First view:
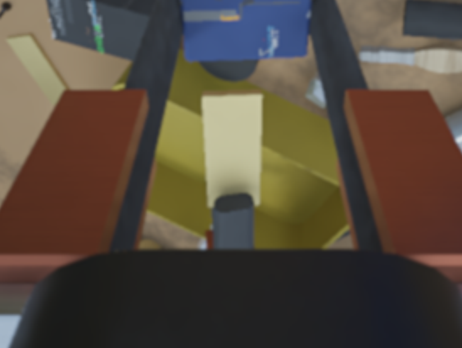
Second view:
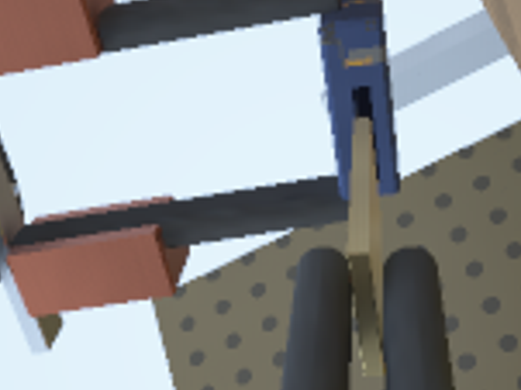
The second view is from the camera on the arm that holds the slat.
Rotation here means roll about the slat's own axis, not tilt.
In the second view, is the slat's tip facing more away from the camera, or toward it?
Away
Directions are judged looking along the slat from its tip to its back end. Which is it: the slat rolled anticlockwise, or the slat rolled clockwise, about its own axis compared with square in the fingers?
Clockwise
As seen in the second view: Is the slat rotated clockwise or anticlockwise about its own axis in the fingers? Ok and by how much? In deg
Anticlockwise, 6°
